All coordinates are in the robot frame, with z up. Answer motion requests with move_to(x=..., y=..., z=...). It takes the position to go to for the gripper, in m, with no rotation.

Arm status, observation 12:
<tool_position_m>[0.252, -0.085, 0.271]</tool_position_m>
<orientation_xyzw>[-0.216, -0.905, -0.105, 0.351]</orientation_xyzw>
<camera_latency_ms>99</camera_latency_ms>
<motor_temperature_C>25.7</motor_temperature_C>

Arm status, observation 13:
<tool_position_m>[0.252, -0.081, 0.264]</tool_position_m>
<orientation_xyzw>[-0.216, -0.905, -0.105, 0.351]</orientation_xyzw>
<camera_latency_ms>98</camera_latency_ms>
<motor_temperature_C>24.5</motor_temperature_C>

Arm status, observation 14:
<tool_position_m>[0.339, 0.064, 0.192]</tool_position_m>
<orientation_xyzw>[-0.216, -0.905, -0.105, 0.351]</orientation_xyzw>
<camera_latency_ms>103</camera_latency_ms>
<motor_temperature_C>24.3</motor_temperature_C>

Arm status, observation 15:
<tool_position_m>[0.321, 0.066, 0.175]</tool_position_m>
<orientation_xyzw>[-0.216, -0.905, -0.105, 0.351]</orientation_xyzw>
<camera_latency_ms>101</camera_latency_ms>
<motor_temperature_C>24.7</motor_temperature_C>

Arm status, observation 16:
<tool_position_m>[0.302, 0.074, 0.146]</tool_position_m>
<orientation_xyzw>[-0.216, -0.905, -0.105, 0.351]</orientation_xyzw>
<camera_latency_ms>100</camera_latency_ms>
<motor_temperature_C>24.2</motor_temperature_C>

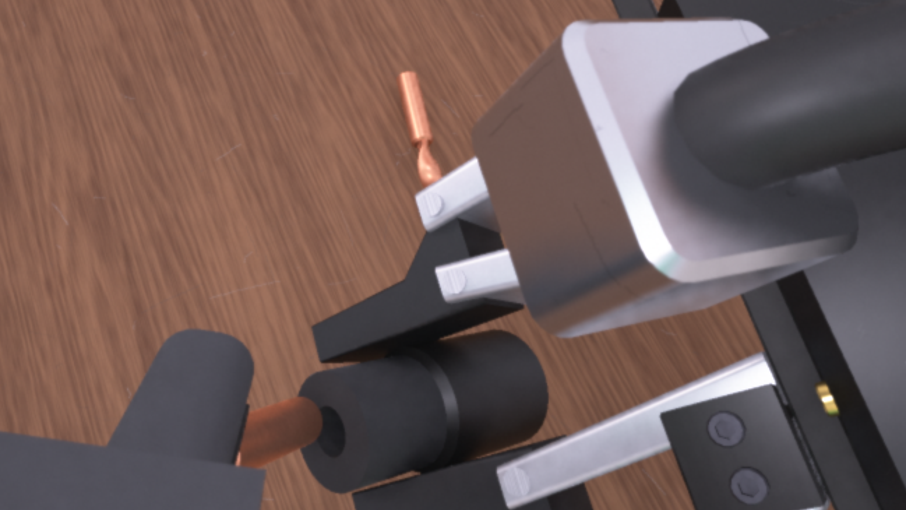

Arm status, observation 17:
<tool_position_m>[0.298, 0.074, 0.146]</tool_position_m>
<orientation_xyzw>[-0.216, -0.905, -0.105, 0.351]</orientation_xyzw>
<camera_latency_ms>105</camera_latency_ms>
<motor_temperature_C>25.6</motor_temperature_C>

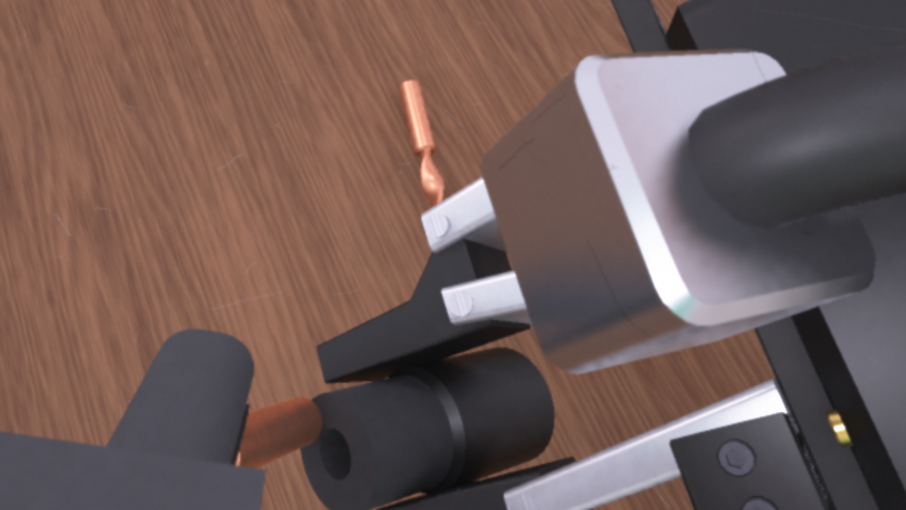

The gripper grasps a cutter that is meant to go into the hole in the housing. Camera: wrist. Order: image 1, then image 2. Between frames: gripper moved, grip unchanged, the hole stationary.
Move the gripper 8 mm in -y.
move_to(x=0.298, y=0.066, z=0.146)
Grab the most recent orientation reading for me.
[-0.216, -0.905, -0.105, 0.351]
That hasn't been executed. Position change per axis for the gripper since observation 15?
[-0.023, 0.008, -0.029]
